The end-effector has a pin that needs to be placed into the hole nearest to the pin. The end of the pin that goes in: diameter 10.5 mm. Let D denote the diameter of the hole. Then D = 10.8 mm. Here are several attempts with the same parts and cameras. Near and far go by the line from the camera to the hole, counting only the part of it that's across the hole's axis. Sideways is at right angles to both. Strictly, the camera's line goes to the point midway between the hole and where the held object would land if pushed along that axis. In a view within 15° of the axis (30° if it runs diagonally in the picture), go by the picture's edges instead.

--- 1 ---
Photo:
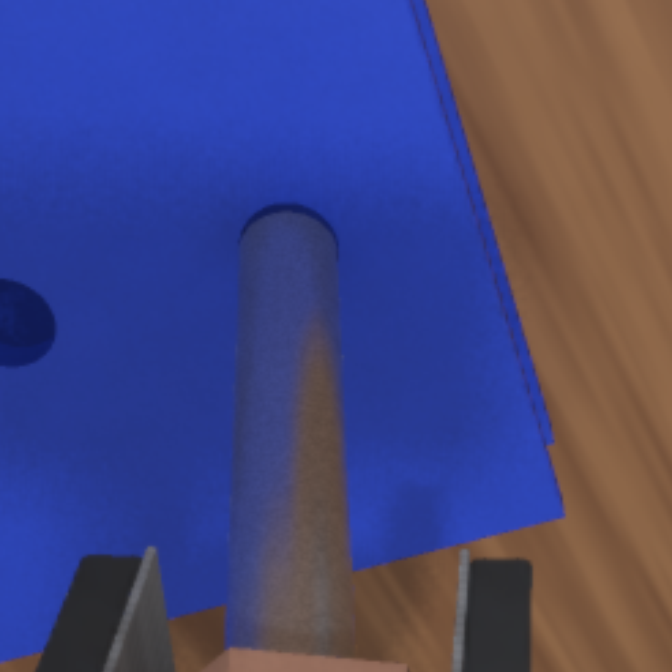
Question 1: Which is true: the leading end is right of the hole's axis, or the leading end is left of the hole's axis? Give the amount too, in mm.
0 mm
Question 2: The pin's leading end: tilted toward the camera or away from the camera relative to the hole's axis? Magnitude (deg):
toward, 9.8°
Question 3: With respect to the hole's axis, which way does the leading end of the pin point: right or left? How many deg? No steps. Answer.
left, 5.8°
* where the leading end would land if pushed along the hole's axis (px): x=289, y=249
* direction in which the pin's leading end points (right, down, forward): [-0.16, -0.66, 0.74]
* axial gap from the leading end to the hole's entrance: 1 mm

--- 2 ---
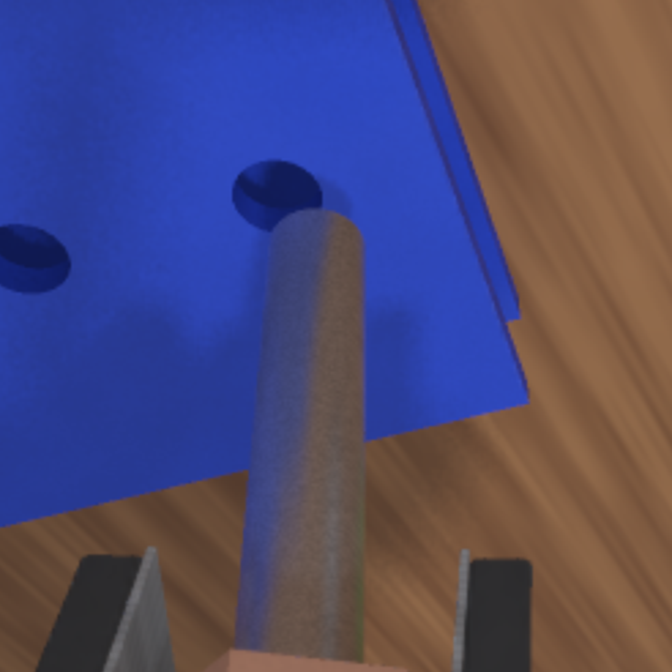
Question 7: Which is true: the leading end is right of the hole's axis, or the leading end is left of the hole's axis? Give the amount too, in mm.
right, 5 mm
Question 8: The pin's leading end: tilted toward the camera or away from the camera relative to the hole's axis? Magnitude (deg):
away, 3.6°
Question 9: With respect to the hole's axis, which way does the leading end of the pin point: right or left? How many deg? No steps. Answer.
right, 0.3°
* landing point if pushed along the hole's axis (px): x=321, y=143
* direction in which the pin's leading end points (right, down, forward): [-0.12, -0.66, 0.74]
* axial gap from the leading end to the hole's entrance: 20 mm

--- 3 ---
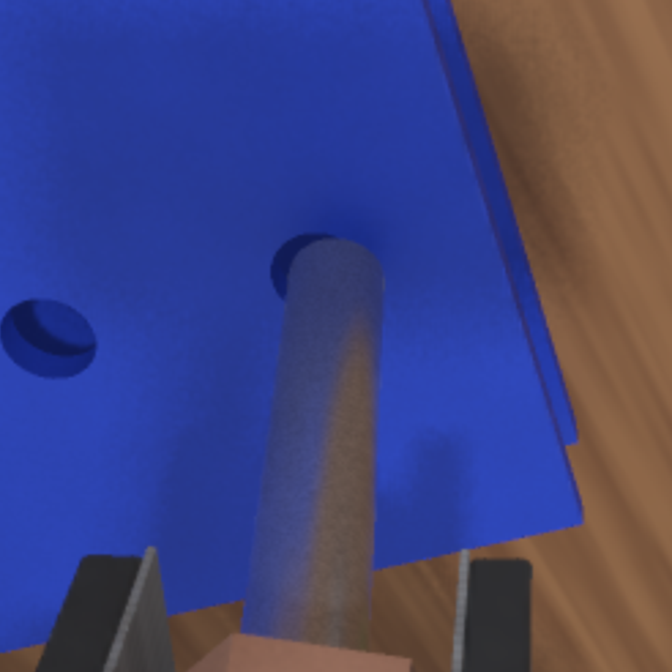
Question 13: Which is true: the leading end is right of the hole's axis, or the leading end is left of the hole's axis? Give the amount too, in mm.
right, 2 mm
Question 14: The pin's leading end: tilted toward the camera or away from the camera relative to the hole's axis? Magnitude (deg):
toward, 1.9°
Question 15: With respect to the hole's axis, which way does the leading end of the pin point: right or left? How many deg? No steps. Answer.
left, 2.6°
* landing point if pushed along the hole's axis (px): x=340, y=262
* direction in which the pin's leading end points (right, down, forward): [-0.10, -0.61, 0.78]
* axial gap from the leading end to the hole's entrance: 4 mm

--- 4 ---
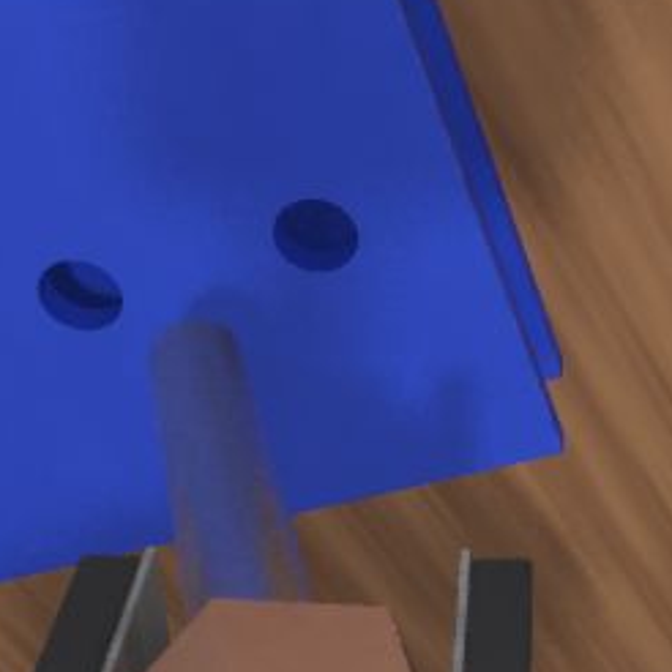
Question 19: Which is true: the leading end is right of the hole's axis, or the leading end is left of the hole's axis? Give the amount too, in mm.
left, 10 mm
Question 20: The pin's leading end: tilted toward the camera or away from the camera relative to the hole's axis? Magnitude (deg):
away, 15.0°
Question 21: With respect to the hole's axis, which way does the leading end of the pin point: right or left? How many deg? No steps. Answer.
left, 11.8°
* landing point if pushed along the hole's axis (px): x=235, y=232
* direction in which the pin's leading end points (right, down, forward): [-0.32, -0.46, 0.83]
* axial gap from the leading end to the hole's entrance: 29 mm

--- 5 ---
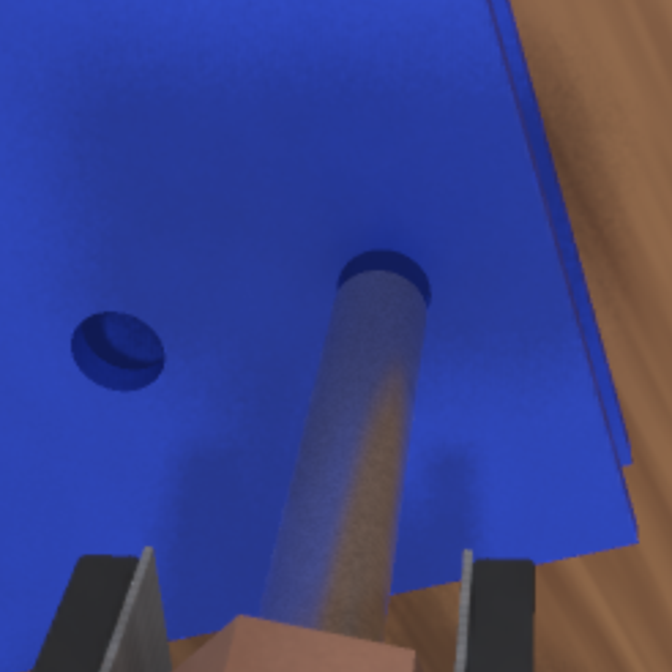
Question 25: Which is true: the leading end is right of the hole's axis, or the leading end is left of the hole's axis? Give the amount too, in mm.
0 mm
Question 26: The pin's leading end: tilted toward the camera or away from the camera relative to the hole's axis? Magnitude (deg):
0.0°
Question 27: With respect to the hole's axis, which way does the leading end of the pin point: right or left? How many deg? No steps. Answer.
0.0°
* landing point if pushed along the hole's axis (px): x=384, y=291
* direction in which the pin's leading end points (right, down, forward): [-0.04, -0.55, 0.83]
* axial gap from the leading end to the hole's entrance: 5 mm

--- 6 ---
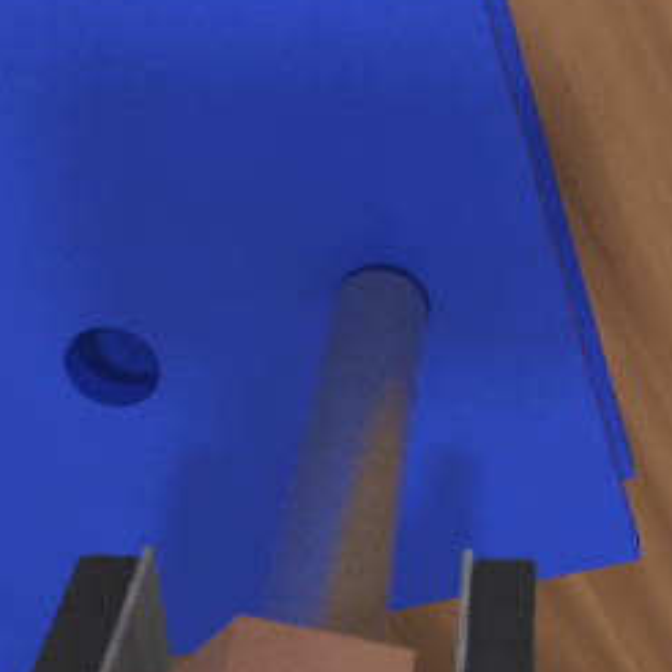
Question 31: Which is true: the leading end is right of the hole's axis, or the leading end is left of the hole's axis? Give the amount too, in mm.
0 mm
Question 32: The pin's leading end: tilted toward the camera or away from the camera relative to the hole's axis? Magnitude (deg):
0.0°
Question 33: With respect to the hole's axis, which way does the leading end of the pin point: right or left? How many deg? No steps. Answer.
right, 0.1°
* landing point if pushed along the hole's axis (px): x=381, y=305
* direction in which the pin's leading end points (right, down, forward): [-0.04, -0.55, 0.83]
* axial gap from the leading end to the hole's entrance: 2 mm

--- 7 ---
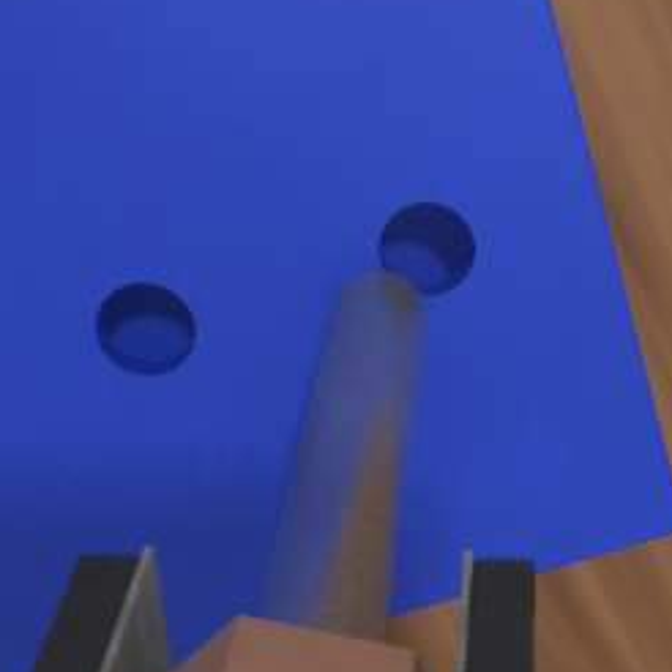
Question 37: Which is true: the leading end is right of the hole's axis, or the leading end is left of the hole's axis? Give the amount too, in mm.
left, 6 mm
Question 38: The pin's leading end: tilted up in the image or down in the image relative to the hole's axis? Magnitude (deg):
up, 12.0°
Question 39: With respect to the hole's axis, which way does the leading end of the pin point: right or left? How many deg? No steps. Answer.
right, 6.3°
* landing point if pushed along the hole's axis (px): x=380, y=309
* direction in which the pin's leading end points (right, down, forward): [-0.04, -0.55, 0.83]
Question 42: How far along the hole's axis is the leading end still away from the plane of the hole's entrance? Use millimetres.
Unclear when looking along the axis: about 0 to 11 mm. A side view would settle it.

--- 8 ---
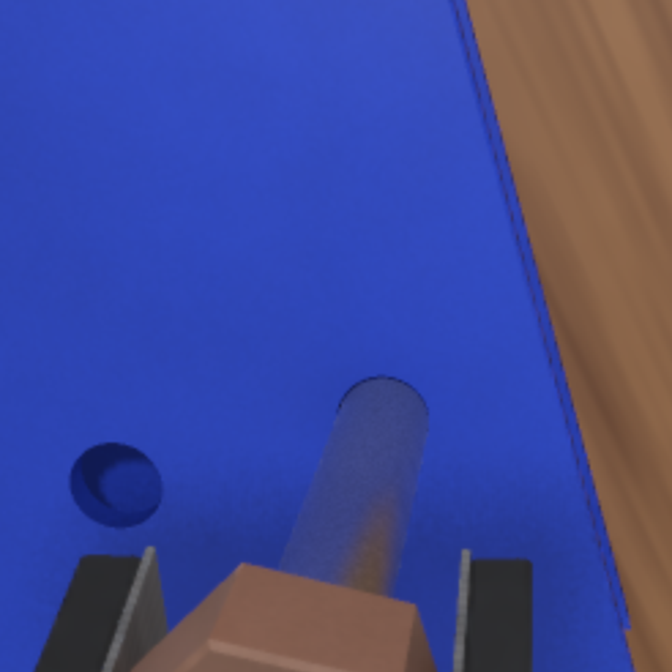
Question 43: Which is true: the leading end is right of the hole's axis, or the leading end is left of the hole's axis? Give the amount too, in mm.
0 mm
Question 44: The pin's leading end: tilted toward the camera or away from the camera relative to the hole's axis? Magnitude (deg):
0.0°
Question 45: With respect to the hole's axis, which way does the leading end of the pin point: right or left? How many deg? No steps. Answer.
0.0°
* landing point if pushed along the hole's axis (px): x=384, y=420
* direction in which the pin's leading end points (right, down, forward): [-0.05, -0.34, 0.94]
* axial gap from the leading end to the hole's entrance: 0 mm
